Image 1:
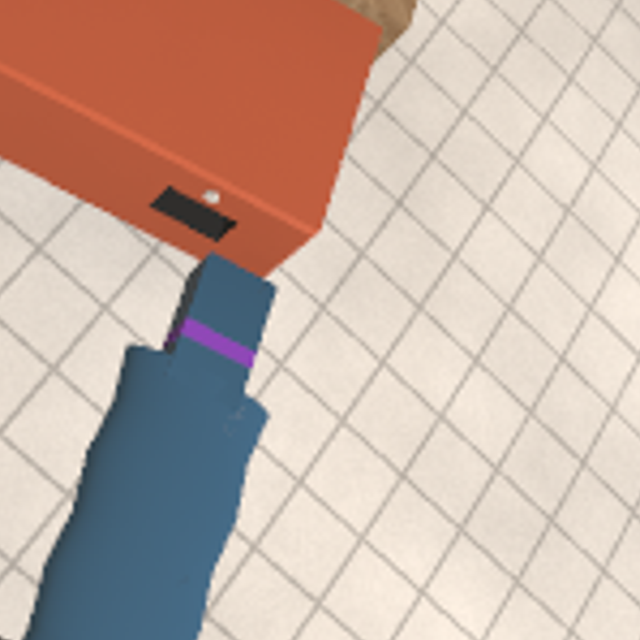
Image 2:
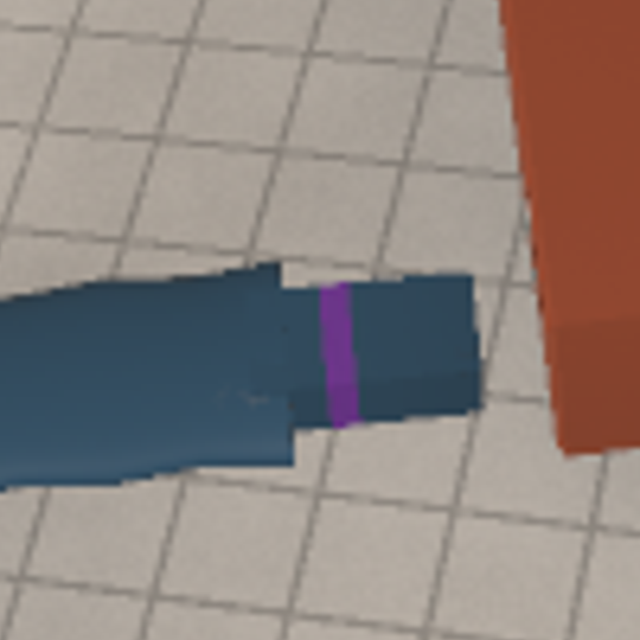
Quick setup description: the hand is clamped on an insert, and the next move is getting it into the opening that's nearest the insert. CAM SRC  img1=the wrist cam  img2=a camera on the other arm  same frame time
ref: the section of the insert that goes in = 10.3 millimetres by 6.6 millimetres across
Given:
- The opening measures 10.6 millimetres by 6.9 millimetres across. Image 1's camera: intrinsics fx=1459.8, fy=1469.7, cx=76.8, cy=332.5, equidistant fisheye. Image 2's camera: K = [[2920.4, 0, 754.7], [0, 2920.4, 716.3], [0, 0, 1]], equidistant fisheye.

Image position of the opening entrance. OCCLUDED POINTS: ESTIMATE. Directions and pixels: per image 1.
(193, 214)
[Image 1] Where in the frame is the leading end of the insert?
(233, 277)
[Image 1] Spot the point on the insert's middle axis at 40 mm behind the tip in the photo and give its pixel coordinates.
(141, 548)
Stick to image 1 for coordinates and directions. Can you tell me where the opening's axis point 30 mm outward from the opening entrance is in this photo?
(119, 410)
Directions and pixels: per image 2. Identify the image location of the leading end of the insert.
(478, 341)
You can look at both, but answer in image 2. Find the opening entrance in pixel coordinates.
(533, 253)
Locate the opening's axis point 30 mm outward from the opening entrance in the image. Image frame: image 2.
(189, 298)
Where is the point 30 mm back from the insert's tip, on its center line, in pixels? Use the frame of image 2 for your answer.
(127, 377)
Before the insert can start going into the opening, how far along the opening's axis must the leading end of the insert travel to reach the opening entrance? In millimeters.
5.6 mm
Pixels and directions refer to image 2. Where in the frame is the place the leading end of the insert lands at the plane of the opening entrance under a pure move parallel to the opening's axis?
(543, 333)
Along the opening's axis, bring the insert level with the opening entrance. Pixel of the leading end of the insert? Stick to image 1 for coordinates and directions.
(245, 243)
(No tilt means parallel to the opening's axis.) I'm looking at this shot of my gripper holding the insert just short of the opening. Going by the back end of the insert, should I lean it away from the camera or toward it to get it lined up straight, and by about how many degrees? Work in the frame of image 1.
Away from the camera, 3°
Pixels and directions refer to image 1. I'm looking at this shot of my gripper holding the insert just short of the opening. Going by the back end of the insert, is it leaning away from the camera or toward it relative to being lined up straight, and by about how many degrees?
Toward the camera, 3°
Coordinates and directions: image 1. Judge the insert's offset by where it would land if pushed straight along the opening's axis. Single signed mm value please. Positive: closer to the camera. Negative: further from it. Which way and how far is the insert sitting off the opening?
-2.3
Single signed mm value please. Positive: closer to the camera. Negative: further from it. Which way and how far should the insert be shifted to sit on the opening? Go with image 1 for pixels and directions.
2.3
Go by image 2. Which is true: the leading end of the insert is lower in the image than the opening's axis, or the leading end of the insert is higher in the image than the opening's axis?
Lower
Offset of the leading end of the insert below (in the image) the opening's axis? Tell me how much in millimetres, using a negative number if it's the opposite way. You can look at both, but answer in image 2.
6.9
